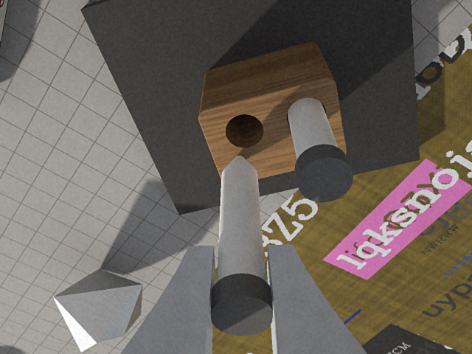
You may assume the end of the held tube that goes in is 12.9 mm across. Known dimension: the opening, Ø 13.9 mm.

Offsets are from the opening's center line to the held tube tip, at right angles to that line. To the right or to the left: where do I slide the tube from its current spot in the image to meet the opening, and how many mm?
To the right, 2.1 mm
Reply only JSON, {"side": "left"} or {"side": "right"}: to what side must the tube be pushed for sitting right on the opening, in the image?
{"side": "right"}
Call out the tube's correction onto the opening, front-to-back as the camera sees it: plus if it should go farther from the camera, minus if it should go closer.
-11.8 mm
